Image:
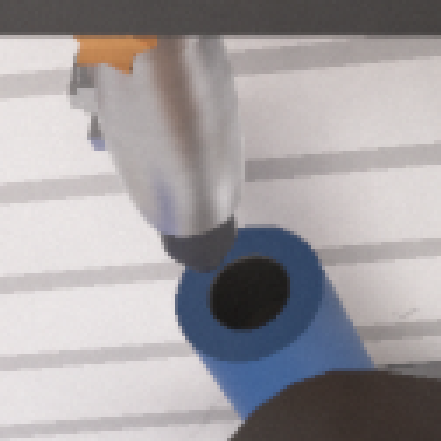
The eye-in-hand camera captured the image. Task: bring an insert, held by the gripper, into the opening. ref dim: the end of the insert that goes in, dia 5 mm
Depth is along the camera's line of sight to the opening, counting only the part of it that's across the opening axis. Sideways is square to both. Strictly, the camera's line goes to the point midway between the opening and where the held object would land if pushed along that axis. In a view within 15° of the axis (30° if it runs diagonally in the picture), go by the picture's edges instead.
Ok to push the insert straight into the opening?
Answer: Not yet. Tilt the insert's rear end 11 degrees left and 2 degrees closer to the camera, pivoting on its tip. Move the insert 1.4 mm right and 1.0 mm farther from the camera. Then guide it straight in.

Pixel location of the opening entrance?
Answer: [249, 292]

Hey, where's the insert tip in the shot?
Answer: [205, 260]

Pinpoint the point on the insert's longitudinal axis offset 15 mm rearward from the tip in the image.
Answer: [171, 116]

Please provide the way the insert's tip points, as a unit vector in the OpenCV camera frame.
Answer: [0.02, 0.63, 0.77]

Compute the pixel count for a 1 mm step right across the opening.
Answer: 14.4

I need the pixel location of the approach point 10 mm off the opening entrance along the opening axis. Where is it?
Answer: [207, 222]

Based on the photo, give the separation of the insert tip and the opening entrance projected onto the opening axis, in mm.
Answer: 7.7

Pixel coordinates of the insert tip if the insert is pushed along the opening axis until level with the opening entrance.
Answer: [238, 312]

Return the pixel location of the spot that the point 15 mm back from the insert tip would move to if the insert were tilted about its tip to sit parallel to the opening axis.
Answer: [133, 143]

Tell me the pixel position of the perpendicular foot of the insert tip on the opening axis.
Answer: [217, 239]

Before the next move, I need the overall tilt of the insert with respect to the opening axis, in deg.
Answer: 11
